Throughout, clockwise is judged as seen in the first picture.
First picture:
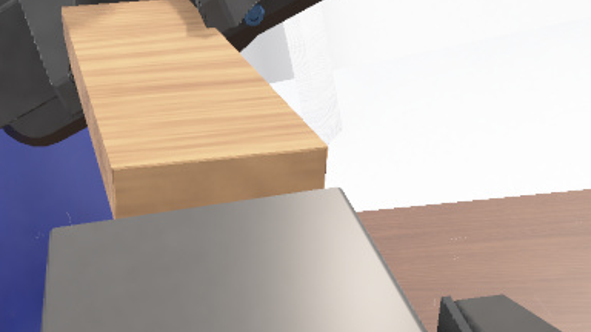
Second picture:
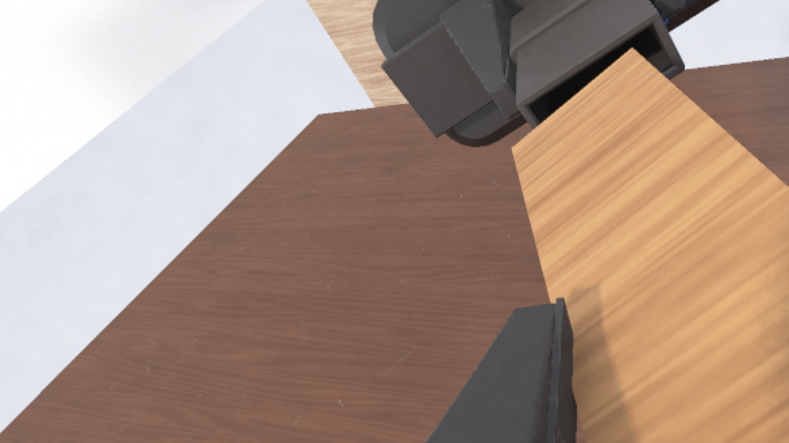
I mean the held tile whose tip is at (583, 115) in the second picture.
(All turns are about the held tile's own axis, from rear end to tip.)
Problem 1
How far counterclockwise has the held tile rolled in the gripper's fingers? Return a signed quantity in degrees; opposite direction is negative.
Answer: -26
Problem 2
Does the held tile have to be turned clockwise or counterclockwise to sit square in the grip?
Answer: Counterclockwise
